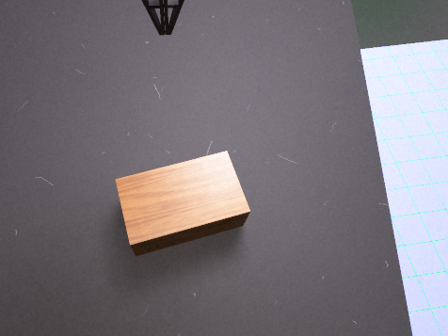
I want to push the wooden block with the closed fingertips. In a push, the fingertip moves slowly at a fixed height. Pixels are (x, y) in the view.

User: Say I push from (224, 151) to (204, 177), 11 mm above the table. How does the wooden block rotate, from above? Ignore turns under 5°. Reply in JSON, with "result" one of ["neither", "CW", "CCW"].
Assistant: {"result": "CW"}
